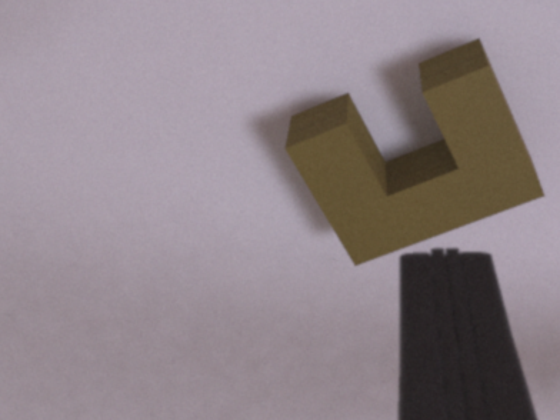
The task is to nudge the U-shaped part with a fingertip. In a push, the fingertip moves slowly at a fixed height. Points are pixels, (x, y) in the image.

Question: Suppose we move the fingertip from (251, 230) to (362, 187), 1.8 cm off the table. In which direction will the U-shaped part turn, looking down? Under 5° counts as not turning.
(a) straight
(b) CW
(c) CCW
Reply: a
